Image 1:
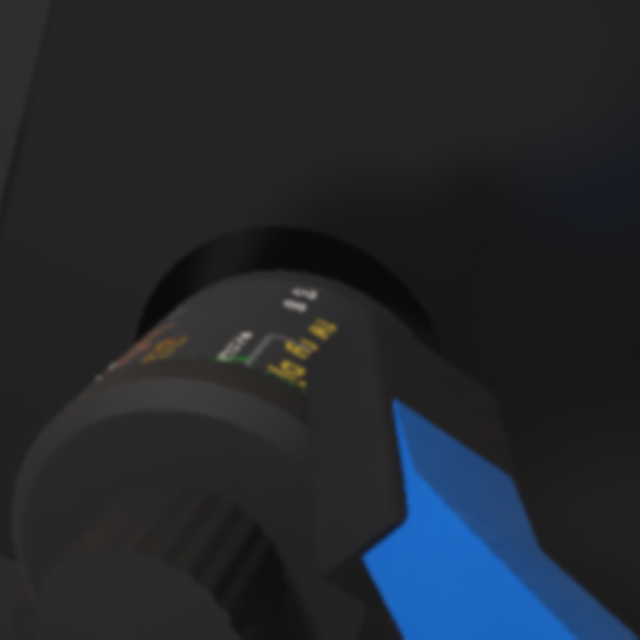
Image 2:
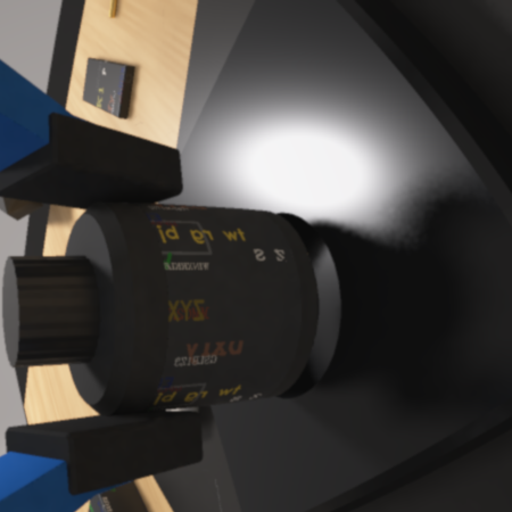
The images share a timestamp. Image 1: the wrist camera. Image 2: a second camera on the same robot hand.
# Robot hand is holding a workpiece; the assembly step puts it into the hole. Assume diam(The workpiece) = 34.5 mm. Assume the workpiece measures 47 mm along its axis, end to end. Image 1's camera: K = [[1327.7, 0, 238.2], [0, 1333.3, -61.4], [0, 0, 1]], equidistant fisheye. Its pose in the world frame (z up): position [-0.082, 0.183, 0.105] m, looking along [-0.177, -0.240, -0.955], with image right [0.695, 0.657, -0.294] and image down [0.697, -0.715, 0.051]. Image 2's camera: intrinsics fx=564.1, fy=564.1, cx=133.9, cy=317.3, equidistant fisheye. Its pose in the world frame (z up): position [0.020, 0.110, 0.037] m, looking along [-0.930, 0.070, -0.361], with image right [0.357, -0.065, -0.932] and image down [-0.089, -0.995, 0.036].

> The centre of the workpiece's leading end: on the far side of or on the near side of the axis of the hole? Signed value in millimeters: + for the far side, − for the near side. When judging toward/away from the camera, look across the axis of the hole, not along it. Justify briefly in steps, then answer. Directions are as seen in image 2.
Image 2: leading end at (266, 303), hole at (278, 305)
Image 1: leading end at (294, 417), hole at (286, 382)
Let g be the gap along the axis, d the offset away from image 2's camera, and s the offset downward in image 2
s ≈ -0.4 mm
In image 2 it looks 2.2 mm out along the axis: 0.81 g + 0.59 d = 2.2
In image 1 it looks 2.9 mm across the axis (right is positive): -0.96 d - 0.28 s = 2.9
Solving: g = 4.8 mm, d = -2.9 mm
Answer: -2.9
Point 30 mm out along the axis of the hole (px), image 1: (198, 500)
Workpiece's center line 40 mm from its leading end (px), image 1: (166, 601)
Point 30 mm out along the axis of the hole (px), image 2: (134, 310)
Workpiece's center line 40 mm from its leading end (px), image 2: (53, 310)
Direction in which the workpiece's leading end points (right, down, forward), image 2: [0.93, -0.04, 0.36]
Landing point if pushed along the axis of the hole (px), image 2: (287, 303)
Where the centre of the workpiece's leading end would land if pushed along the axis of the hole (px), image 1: (305, 400)
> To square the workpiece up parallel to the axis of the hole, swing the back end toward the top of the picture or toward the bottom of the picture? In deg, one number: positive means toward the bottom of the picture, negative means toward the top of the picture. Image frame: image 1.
0
